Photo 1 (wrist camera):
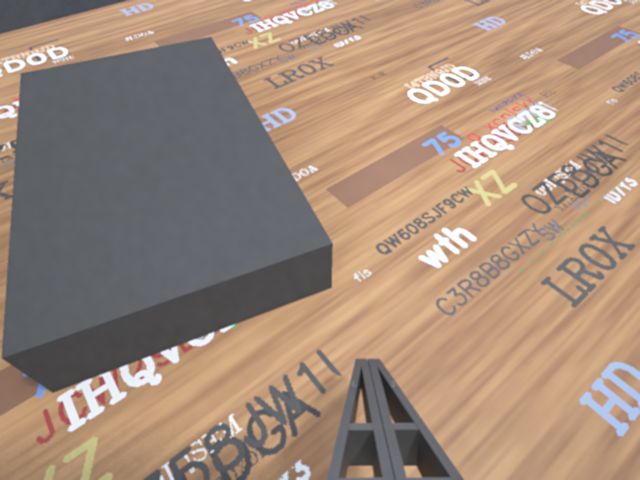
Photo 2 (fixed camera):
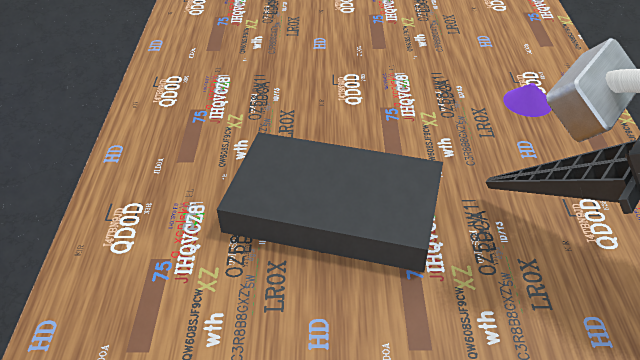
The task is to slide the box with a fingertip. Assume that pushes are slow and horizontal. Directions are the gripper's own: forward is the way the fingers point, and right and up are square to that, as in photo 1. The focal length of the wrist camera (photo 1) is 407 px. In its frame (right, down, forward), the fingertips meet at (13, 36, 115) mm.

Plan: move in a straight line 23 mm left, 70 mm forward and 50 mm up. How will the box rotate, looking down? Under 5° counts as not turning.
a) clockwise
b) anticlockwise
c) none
b

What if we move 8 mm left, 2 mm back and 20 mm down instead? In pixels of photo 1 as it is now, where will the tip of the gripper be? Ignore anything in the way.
(340, 434)

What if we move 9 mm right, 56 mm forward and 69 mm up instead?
(379, 120)
